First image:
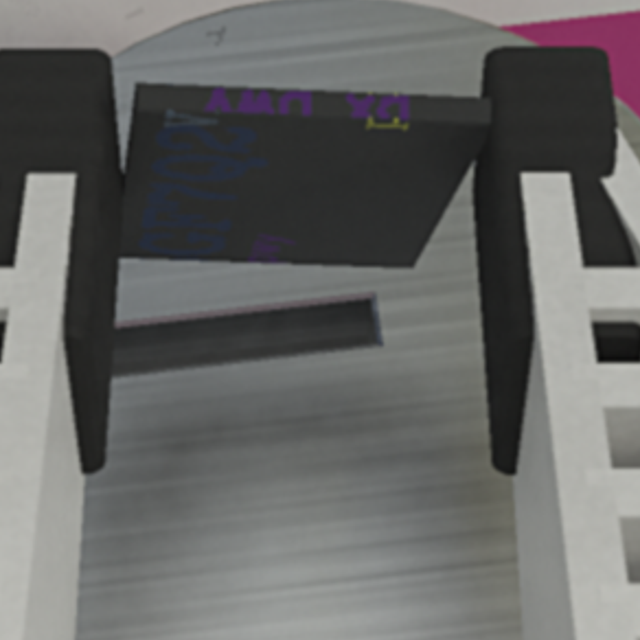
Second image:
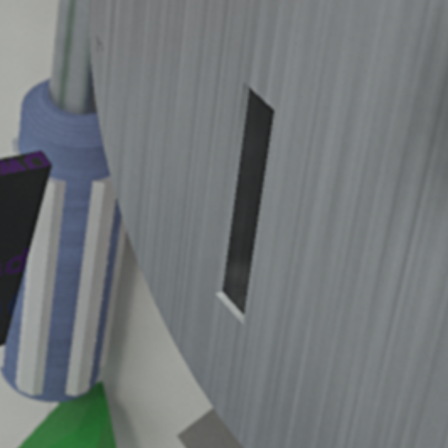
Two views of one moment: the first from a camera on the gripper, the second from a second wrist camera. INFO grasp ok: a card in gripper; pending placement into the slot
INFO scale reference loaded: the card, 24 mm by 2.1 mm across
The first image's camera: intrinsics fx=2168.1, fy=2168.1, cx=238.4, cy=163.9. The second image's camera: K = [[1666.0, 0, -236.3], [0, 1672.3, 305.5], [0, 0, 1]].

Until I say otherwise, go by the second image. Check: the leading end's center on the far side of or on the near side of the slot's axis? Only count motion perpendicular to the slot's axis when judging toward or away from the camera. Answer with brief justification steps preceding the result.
The second image: leading end at (24, 252), slot at (243, 207)
The first image: leading end at (264, 251), slot at (231, 336)
Let g be the gap along the axis, d the offset away from the second image's camera, and s the offset downward in the second image
s ≈ -2.3 mm
In the second image it looks 20.4 mm out along the axis: 0.88 g + 0.47 d = 20.4
In the first image it looks 3.4 mm across the axis (right is positive): -0.7 d - 0.71 s = 3.4
Solving: g = 24.5 mm, d = -2.5 mm
Final answer: near side

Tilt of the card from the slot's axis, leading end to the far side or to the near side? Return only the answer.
far side

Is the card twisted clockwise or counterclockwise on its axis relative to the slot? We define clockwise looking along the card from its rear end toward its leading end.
clockwise

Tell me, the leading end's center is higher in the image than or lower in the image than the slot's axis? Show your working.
Leading end at (24, 252), slot at (243, 207)
Gap along the axis ≈ 24.5 mm
Pushed straight in, it lands at (247, 181)
Its miss has a component of 23.7 px toward the top of the picture
Scale that way ≈ 10.08 px/mm
Offset = 23.7 / 10.08 = 2.4 mm
Final answer: higher
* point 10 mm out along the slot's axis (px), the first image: (227, 305)
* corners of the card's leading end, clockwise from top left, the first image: (115, 234), (412, 245), (412, 269), (114, 259)
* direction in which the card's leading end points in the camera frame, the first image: [-0.10, 0.35, 0.93]
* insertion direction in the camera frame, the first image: [0.03, 0.34, 0.94]
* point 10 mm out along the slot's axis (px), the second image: (154, 236)
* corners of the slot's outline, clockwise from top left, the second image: (245, 87), (271, 111), (240, 318), (218, 292)
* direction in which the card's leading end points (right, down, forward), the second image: [0.94, -0.20, 0.29]
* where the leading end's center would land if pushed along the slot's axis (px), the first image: (268, 332)

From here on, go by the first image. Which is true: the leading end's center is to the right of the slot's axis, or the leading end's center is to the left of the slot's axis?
right

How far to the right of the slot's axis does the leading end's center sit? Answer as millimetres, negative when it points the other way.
3.4
